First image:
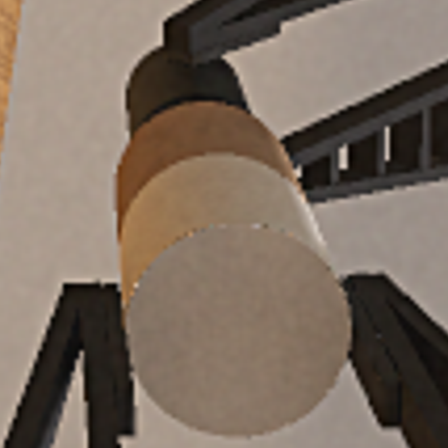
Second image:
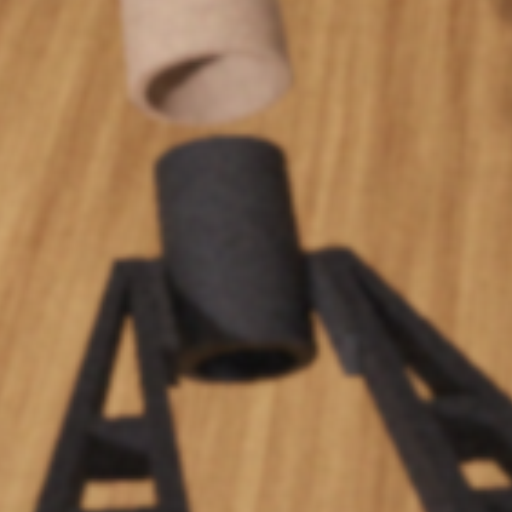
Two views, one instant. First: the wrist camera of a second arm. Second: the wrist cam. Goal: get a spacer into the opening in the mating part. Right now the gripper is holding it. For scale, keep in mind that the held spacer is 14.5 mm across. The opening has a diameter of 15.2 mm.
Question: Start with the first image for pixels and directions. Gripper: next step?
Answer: It's lined up and straight, so push it straight in.
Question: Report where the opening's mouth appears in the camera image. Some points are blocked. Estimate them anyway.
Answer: (203, 187)
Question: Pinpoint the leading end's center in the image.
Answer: (197, 157)
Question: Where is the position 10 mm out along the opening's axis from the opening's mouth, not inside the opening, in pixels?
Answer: (195, 152)
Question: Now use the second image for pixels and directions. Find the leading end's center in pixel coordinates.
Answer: (219, 164)
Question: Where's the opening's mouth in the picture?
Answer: (211, 89)
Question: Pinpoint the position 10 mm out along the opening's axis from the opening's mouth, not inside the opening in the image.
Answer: (222, 172)
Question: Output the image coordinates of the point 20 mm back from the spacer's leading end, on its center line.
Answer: (244, 354)
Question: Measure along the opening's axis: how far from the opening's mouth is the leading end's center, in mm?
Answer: 9 mm
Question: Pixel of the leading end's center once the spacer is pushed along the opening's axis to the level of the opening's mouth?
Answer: (209, 89)
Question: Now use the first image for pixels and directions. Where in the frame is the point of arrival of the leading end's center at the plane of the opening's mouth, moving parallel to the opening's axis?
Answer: (205, 189)
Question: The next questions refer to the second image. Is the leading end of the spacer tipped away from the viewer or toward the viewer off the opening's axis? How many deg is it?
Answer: 0.0°
